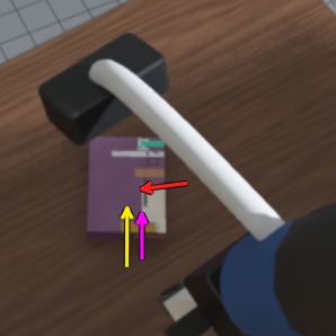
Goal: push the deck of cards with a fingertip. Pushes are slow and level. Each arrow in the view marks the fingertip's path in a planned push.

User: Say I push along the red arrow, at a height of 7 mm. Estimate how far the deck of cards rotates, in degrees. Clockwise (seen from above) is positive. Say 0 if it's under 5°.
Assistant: 0
